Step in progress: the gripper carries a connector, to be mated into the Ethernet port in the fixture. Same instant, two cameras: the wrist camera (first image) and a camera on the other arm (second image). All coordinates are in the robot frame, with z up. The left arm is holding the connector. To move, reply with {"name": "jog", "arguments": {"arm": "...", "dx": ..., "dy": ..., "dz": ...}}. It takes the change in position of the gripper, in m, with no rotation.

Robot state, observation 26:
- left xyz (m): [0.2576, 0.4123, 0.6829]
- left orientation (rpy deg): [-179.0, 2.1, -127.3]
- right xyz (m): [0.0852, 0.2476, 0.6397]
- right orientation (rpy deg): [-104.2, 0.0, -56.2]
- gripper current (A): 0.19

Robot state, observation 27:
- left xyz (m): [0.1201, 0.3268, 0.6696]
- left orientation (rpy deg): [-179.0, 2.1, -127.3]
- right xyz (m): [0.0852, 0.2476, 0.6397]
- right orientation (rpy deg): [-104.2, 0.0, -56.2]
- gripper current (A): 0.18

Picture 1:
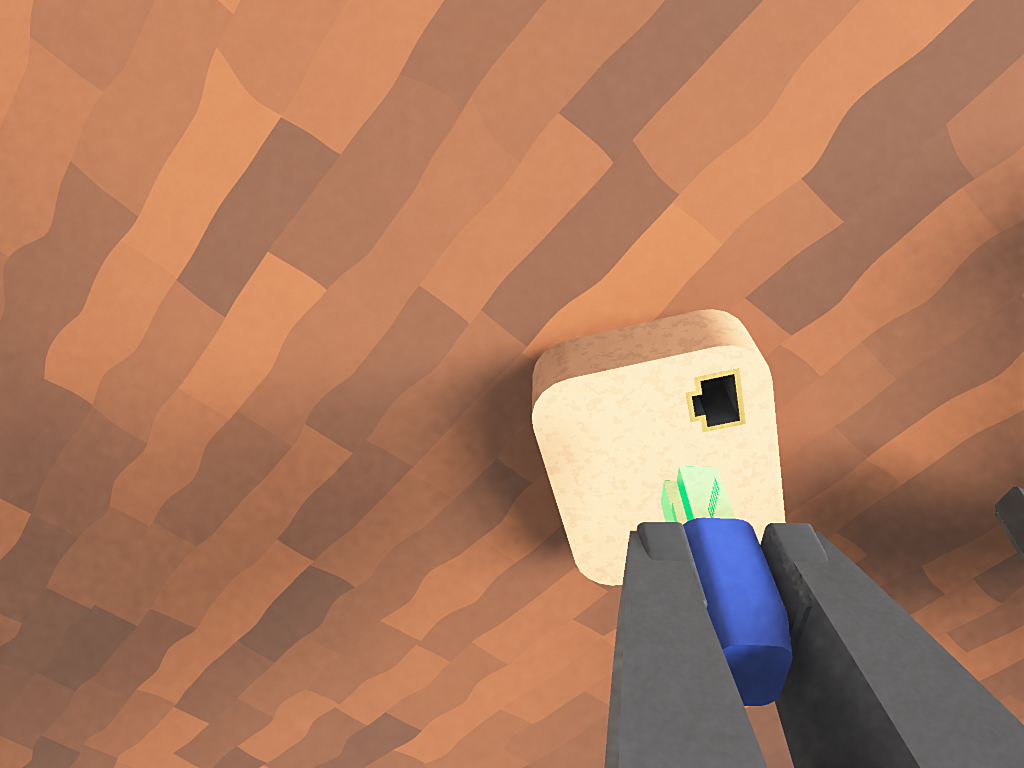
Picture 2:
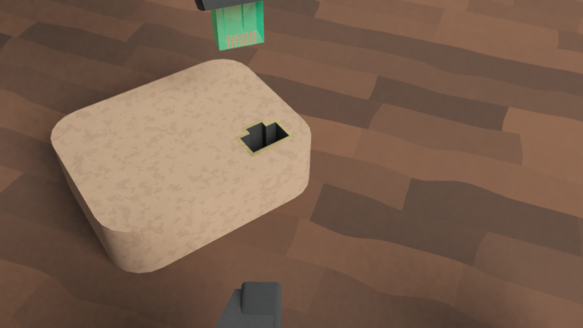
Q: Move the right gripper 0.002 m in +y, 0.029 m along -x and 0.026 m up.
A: {"name": "jog", "arguments": {"arm": "right", "dx": -0.0290, "dy": 0.0020, "dz": 0.0260}}
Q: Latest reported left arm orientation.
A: [-179.0, 2.1, -127.3]
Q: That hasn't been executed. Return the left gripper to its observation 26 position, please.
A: {"name": "jog", "arguments": {"arm": "left", "dx": 0.1375, "dy": 0.0855, "dz": 0.0133}}
